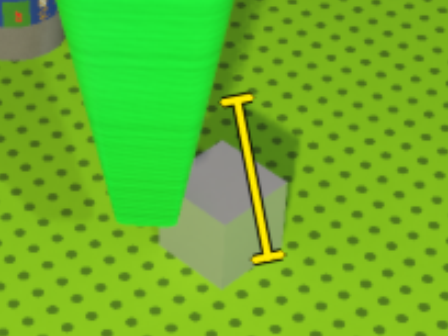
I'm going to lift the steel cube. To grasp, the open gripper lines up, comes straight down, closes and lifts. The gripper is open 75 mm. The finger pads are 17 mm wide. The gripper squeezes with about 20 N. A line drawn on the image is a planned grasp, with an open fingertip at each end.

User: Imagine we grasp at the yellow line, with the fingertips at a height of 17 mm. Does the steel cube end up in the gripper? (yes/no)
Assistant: no
